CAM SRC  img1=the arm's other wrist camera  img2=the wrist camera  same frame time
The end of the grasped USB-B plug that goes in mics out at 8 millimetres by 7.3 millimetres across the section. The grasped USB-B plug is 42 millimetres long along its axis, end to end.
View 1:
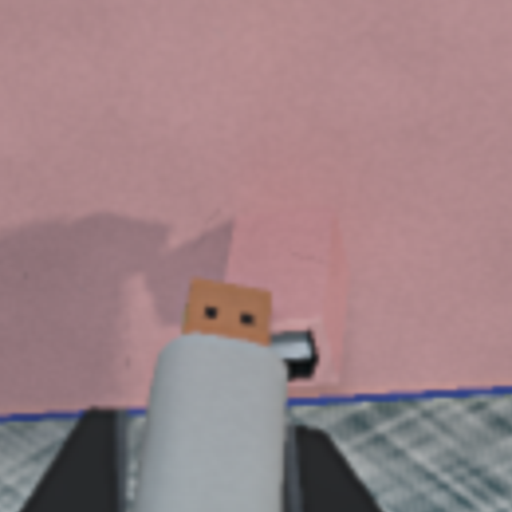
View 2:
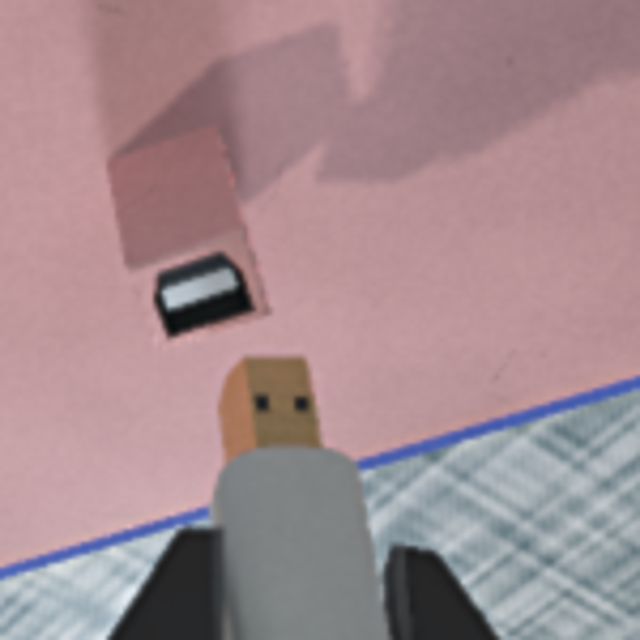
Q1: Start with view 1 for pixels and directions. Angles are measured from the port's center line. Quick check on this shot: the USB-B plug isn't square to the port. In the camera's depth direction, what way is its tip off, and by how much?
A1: Away from the camera, 11°
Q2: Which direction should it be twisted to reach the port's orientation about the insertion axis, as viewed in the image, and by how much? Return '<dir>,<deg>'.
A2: counterclockwise,23
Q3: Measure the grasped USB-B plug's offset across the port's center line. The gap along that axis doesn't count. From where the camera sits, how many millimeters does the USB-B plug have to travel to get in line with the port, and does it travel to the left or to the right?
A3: 6.0 mm, to the right
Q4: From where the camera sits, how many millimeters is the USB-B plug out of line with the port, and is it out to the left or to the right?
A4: 6.0 mm, to the left
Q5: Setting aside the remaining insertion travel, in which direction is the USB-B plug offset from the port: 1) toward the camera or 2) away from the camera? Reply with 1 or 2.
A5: 1
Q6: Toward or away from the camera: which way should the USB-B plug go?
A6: Away from the camera
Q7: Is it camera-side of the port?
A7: Yes.
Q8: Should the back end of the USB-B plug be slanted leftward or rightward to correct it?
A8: It should be slanted leftward.
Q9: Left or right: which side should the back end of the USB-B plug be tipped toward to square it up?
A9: Left
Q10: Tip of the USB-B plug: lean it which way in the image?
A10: Right
